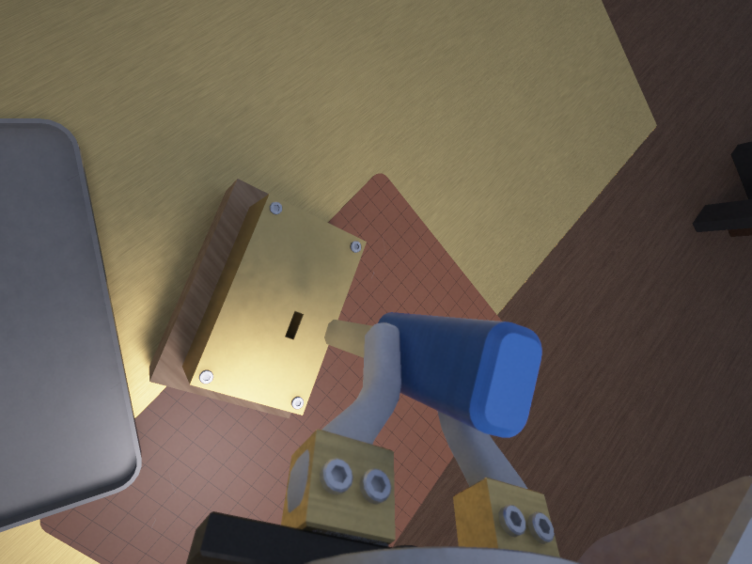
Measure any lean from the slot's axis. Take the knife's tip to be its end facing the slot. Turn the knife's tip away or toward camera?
toward
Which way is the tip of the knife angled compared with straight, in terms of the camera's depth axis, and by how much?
Away from the camera, 6°
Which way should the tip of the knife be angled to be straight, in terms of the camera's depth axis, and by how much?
Toward the camera, 6°
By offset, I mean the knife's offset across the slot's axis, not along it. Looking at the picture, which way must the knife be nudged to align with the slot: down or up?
Down
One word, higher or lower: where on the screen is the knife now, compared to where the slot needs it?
higher
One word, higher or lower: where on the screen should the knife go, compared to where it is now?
lower
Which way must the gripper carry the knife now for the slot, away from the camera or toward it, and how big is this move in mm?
Toward the camera, 5.5 mm.
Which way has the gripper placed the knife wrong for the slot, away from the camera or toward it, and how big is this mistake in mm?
Away from the camera, 5.5 mm.
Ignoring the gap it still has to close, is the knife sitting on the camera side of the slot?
No
